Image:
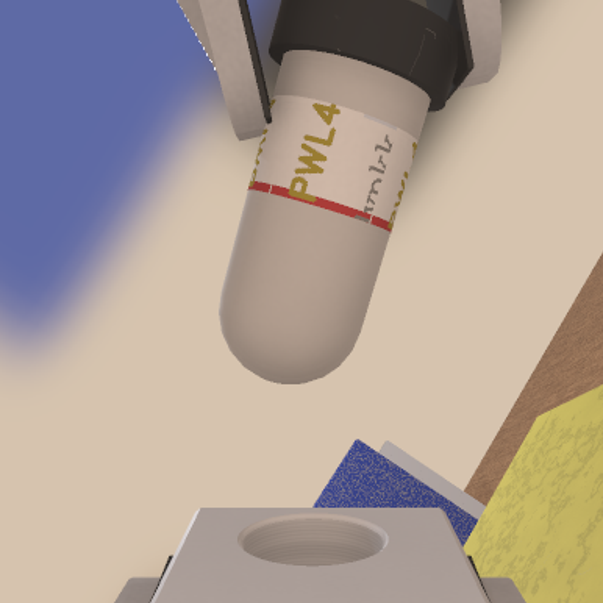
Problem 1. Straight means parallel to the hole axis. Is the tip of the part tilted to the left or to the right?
The tip is tilted to the left.
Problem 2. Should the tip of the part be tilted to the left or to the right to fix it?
The tip should be tilted to the right.
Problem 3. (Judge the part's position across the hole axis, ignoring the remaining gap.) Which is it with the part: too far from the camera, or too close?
Too close to the camera, 2.1 mm.
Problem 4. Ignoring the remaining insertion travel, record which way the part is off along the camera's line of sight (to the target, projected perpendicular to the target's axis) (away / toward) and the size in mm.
Toward, 2.1 mm
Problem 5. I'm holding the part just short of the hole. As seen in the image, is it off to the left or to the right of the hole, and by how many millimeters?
To the left, 5.7 mm
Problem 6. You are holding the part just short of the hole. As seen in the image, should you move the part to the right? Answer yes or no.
Yes
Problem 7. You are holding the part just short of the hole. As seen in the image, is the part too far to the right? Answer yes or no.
No
